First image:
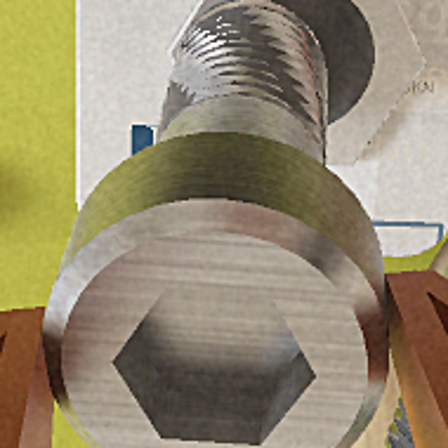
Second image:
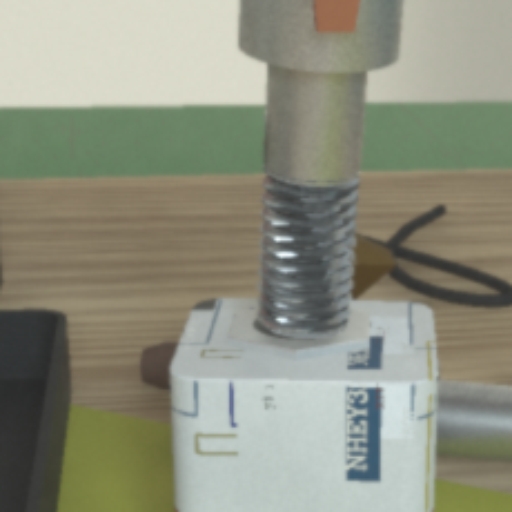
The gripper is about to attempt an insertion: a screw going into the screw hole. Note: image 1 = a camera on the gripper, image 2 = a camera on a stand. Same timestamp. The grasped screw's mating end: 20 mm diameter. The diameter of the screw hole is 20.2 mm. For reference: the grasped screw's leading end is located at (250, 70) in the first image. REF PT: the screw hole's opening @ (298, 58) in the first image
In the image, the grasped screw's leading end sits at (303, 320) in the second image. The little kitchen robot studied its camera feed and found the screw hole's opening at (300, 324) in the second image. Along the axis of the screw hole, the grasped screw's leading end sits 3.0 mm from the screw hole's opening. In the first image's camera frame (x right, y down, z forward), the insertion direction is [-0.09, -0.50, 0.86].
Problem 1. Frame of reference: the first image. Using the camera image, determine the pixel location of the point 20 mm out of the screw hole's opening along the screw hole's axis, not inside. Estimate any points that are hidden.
(313, 108)
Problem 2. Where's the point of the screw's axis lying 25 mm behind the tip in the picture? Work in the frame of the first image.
(241, 148)
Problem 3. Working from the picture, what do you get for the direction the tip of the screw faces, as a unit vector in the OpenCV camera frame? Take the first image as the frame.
[0.02, -0.54, 0.84]
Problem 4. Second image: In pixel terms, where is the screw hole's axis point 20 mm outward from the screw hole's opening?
(299, 233)
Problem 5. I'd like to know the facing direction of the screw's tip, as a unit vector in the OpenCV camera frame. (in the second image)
[-0.09, 0.87, 0.48]
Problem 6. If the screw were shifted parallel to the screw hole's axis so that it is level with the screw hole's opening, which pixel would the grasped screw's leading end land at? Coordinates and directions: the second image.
(303, 333)
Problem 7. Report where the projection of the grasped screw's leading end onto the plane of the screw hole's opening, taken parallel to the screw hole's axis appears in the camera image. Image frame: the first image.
(249, 63)
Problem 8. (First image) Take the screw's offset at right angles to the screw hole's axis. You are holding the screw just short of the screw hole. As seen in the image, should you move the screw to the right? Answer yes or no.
Yes
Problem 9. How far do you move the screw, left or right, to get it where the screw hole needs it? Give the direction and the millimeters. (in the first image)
6.4 mm right
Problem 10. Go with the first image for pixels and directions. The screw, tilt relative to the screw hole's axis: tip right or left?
Right
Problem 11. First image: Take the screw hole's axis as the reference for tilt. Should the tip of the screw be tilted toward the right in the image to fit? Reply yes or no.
no
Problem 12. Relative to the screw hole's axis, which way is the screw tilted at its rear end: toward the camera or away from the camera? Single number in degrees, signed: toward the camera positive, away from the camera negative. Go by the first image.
-1.5
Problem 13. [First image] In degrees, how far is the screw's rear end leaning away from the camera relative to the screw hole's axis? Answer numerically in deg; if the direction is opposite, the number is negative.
1.5
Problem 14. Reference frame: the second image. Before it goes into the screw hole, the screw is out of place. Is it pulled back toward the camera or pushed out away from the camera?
Pulled back
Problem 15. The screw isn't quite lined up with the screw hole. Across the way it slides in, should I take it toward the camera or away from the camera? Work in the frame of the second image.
away
